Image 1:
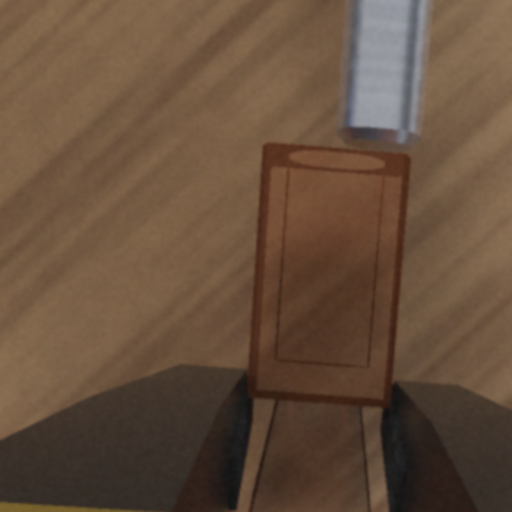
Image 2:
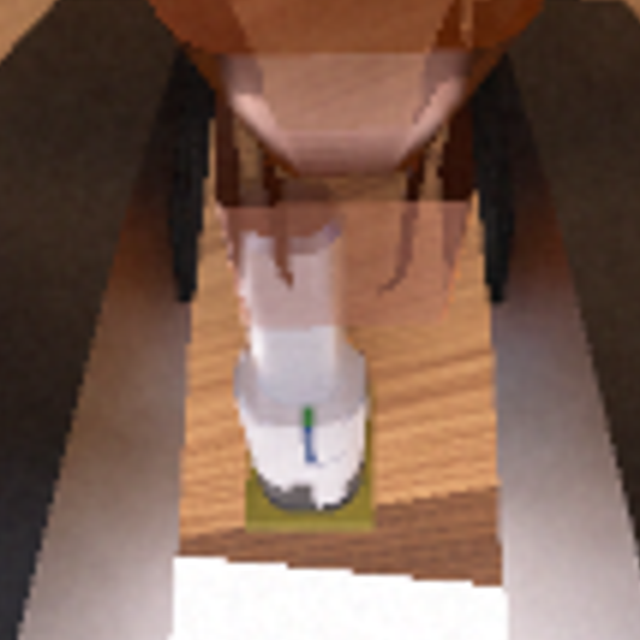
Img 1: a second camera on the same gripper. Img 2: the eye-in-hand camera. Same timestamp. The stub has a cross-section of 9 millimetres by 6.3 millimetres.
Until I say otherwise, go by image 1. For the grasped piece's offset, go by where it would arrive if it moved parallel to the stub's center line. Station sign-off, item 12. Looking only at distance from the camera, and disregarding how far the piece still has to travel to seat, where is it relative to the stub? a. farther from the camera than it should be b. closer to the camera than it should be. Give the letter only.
b
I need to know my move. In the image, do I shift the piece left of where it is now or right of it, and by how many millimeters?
Right of it, 4 mm
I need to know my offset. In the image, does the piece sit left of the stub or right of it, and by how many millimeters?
Left of it, 4 mm
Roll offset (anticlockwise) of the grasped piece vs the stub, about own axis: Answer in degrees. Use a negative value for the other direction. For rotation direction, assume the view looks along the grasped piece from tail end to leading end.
+2.0
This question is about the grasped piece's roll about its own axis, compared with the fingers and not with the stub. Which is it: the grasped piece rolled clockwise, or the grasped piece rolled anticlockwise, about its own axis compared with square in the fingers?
anticlockwise
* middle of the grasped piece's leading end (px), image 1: (336, 160)
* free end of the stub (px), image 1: (378, 145)
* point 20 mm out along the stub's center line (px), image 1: (362, 337)
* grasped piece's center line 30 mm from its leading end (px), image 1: (314, 457)
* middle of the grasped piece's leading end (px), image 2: (342, 249)
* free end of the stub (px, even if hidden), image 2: (283, 209)
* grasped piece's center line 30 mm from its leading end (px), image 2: (344, 56)
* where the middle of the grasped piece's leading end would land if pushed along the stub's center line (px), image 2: (342, 262)
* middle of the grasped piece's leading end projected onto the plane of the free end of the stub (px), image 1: (339, 132)
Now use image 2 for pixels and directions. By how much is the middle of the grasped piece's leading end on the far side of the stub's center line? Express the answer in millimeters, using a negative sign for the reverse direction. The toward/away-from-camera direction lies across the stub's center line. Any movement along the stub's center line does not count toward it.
-4
